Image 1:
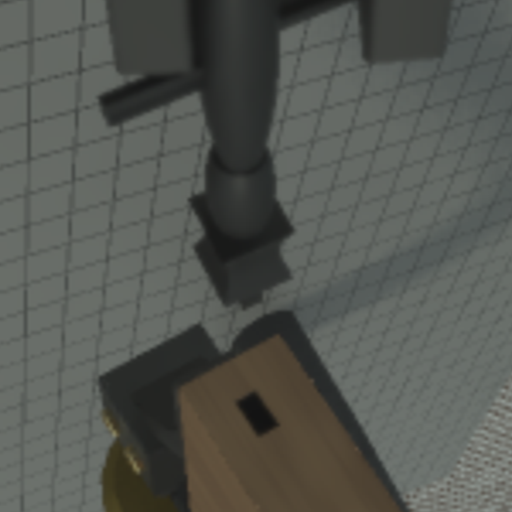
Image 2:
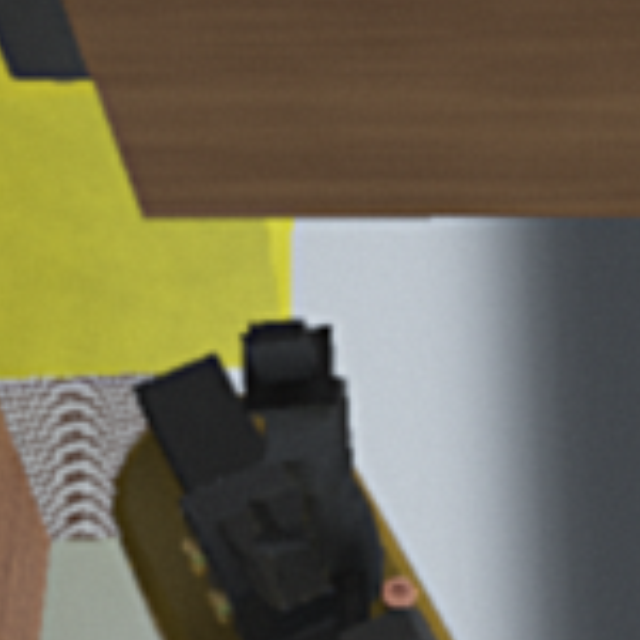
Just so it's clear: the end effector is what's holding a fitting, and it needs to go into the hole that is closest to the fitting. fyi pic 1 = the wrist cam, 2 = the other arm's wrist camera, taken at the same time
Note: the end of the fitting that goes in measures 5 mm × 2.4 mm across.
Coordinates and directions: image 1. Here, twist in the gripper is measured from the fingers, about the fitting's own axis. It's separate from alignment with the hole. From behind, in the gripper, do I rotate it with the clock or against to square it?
with
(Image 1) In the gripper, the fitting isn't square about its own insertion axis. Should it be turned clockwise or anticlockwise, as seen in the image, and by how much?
clockwise, 23°
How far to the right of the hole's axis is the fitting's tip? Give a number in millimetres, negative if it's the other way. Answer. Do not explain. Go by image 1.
-1.9
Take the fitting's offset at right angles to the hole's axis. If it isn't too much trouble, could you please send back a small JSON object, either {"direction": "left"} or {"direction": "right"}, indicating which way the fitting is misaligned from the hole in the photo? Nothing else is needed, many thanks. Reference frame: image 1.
{"direction": "left"}
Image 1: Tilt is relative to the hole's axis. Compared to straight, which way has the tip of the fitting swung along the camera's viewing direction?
Away from the camera
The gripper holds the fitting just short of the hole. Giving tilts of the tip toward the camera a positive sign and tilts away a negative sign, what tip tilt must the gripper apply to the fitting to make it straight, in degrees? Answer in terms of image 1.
+2°
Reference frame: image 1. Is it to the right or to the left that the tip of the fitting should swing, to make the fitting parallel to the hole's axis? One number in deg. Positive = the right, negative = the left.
-1
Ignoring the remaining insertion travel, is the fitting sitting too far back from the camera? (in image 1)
Yes.
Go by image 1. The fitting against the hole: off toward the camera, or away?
away
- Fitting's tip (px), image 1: (243, 289)
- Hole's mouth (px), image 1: (257, 413)
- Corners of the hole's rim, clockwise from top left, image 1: (235, 402), (255, 390), (278, 425), (258, 436)
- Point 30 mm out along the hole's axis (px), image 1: (260, 294)
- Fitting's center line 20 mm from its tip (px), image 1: (240, 189)
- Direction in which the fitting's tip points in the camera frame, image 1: [0.02, 0.30, 0.95]
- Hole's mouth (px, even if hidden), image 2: (271, 122)
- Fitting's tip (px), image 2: (275, 331)
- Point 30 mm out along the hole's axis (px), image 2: (326, 358)
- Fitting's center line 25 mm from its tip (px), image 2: (321, 468)
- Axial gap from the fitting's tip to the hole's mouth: 25.6 mm
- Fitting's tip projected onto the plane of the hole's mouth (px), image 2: (219, 124)
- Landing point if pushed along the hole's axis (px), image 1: (243, 390)
